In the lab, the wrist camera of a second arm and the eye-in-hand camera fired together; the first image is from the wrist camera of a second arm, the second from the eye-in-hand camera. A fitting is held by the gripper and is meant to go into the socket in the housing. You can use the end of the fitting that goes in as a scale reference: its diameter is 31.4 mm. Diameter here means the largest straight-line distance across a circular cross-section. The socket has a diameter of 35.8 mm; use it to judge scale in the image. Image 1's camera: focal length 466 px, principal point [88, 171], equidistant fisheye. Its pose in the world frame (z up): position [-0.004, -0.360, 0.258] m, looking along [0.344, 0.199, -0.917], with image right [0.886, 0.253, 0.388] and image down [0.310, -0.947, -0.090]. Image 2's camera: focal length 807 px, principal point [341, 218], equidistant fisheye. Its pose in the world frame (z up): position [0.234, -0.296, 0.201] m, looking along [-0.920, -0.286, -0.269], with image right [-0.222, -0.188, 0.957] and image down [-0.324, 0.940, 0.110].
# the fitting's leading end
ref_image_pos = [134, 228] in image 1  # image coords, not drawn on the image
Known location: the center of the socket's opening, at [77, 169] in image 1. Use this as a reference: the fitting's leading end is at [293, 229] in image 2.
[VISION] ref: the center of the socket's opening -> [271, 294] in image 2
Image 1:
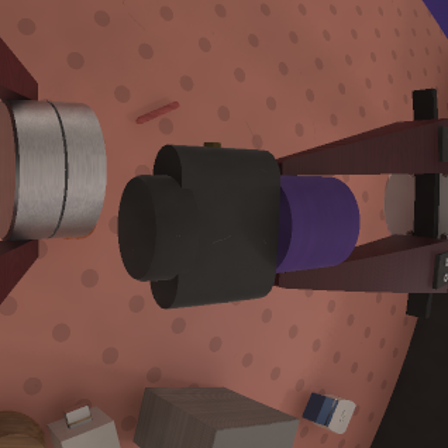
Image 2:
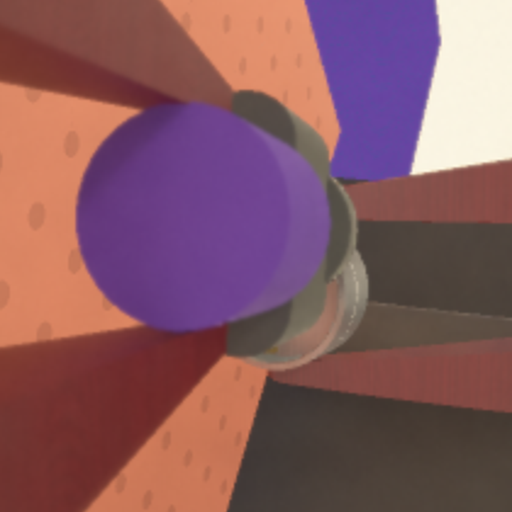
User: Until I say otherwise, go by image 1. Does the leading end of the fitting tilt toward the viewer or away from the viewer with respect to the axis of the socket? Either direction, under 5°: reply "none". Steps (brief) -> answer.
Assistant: Leading end at [134, 228]
50 mm back along its center line: [270, 224]
If it were straight, that would be at [258, 218]
The difference has a component of 12.3 px toward the viewer
At about 2.01 px/mm, that's 12.3 / 2.01 = 6.1 mm
Its back end leans asin(6.1 / 50) = 7° that way, so its leading end points away from the viewer
So: away

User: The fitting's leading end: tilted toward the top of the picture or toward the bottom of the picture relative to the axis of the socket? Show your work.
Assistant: Leading end at [134, 228]
50 mm back along its center line: [270, 224]
If it were straight, that would be at [258, 218]
The difference has a component of 5.8 px toward the bottom of the picture
At about 2.9 px/mm, that's 5.8 / 2.9 = 2.0 mm
Its back end leans asin(2.0 / 50) = 2° that way, so its leading end points toward the top of the picture
So: up

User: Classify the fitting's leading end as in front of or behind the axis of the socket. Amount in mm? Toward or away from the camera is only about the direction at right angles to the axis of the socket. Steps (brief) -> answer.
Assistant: Image 1: leading end at [134, 228], socket at [77, 169]
Image 2: leading end at [293, 229], socket at [271, 294]
Let g be the gap along the axis, d the offset away from image 1's camera, and s the offset downward in image 1
s ≈ 17.9 mm
In image 1 it looks 16.6 mm out along the axis: 0.93 g - 0.38 d + 0.03 s = 16.6
In image 2 it looks -8.4 mm out along the axis: 0.37 g + 0.88 d - 0.29 s = -8.4
Solving: g = 13.5 mm, d = -9.3 mm
So: in front, 9.3 mm
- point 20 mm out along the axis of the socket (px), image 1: [136, 169]
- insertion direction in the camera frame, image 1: [-0.92, 0.01, -0.40]
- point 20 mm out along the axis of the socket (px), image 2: [240, 301]
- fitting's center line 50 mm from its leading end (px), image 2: [233, 222]
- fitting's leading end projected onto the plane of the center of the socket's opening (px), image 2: [311, 229]
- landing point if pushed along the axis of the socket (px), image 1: [92, 231]

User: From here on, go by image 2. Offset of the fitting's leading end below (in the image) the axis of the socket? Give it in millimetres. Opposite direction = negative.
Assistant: -15.4

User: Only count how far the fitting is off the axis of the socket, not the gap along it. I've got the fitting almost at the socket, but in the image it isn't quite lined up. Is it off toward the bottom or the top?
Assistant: top
